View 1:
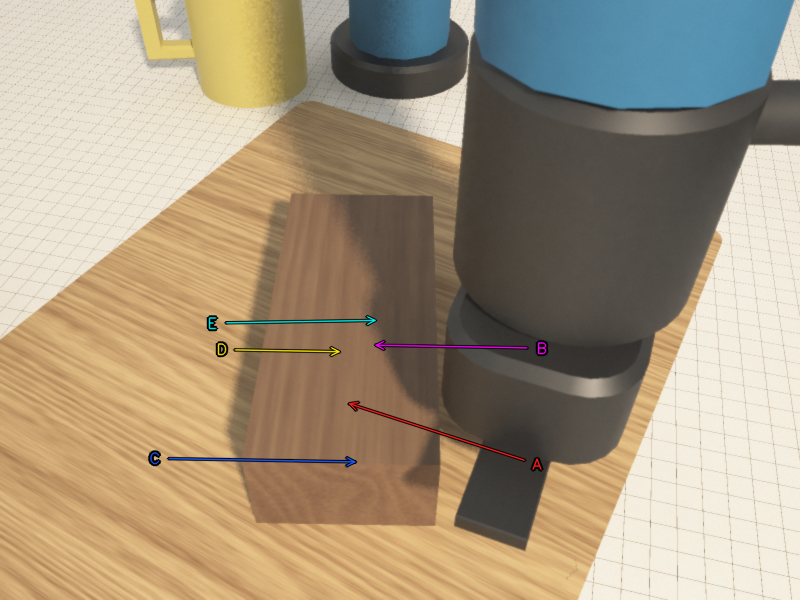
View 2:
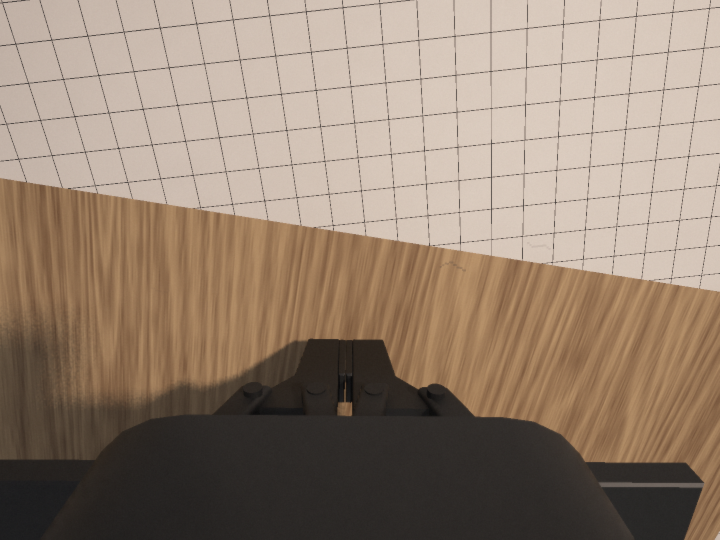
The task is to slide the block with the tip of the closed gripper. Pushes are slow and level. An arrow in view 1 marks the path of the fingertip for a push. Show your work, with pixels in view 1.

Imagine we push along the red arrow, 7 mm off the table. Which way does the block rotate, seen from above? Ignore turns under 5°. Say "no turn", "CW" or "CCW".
Center of mass: (354, 340)
Path: (524, 460) to (349, 403)
Looking along the push, its line passes 21 mm left of the center of mass.
Pushing on the left turns it clockwise.
Answer: CW
